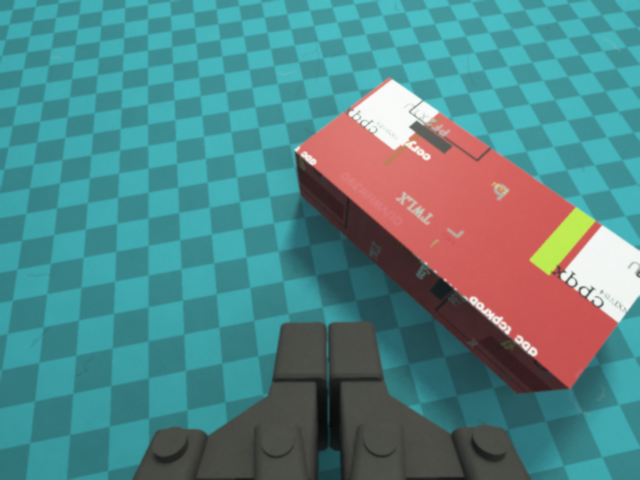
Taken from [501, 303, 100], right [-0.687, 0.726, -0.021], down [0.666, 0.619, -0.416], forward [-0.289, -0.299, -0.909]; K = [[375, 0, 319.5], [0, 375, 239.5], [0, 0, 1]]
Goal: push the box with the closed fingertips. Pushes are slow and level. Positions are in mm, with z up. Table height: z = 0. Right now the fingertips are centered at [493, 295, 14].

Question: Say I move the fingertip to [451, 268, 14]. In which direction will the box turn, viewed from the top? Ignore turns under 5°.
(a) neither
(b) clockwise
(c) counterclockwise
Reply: b

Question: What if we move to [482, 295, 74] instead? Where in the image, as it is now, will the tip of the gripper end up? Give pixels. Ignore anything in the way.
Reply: [420, 161]
